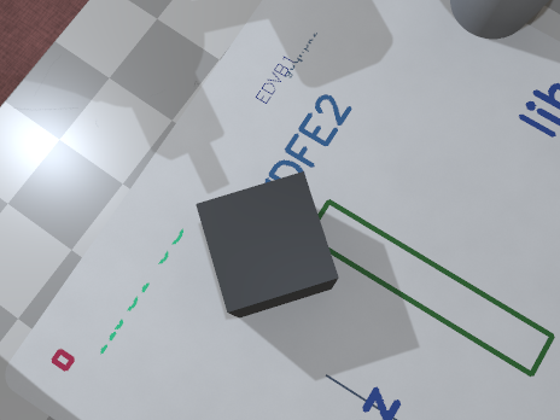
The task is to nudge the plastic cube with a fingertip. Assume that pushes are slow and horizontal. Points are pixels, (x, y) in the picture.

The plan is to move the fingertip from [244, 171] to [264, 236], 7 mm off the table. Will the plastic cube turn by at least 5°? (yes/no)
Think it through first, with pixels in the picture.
In the picture, it goes mostly down.
The center of mass is at [269, 250]. Projected to the push's height, it's at [270, 256].
The push's line passes through the center of mass.
Pushing down, through the center of mass, slides it with almost no turn.
Answer: no
